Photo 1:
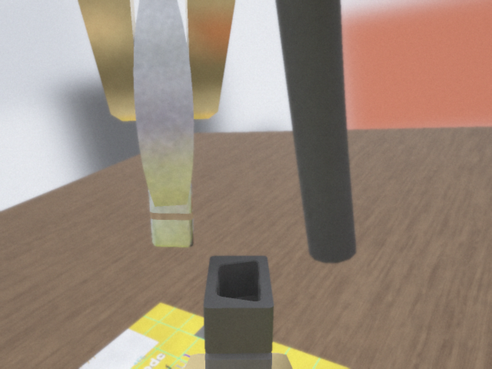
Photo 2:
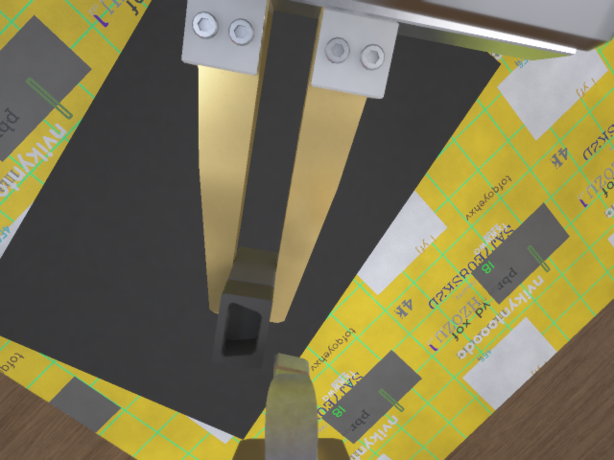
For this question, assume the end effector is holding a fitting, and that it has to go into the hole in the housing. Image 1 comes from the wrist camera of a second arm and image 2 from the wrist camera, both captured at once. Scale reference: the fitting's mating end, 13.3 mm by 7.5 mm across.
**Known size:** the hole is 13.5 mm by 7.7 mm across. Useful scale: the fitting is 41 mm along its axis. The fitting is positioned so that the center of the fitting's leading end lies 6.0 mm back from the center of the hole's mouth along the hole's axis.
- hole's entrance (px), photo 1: (238, 278)
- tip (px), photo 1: (173, 234)
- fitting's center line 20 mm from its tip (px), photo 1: (167, 131)
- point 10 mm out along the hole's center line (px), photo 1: (238, 229)
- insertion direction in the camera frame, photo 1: [-0.01, 0.95, 0.32]
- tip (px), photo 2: (291, 378)
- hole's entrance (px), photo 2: (241, 332)
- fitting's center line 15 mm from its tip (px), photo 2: (291, 423)
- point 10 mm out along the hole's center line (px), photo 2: (236, 353)
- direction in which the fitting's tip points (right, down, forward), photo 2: [-0.03, -0.30, 0.95]
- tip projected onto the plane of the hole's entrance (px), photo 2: (291, 364)
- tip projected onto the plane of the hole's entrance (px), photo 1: (174, 262)
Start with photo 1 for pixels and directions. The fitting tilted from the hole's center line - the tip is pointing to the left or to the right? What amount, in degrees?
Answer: 0°
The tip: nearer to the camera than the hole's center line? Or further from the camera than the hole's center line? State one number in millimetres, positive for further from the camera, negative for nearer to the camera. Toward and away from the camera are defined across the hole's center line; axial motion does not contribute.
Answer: 7.4
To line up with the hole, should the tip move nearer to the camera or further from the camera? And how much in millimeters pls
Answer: nearer, 7.4 mm
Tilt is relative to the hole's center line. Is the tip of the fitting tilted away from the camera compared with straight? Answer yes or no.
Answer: no
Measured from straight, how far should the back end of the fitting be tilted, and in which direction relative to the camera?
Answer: 3°, toward the camera
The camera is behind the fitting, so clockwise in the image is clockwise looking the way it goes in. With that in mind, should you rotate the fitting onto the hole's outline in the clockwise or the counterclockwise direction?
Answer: Rotate it in the clockwise direction.
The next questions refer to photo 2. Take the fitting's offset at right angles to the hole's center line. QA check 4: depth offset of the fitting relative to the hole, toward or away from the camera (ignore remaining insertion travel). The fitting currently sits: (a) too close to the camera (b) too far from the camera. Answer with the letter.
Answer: b
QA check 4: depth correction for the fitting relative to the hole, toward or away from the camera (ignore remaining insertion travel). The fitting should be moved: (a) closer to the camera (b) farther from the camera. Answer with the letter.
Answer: a
